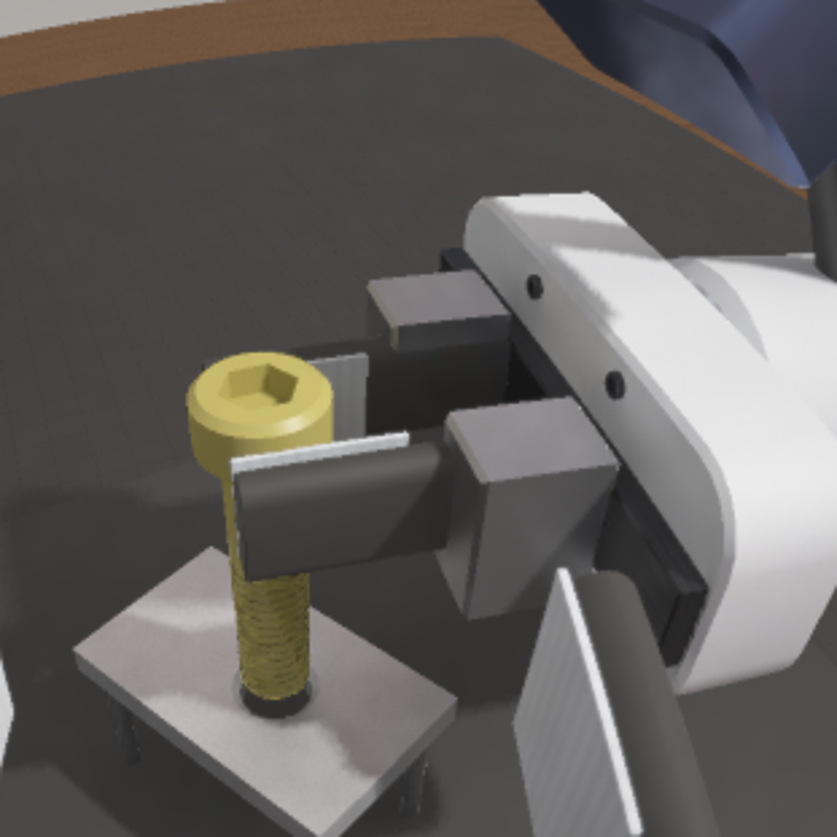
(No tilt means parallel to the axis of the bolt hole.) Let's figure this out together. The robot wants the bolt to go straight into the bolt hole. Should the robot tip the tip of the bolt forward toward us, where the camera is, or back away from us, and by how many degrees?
Forward toward us, 2 degrees.
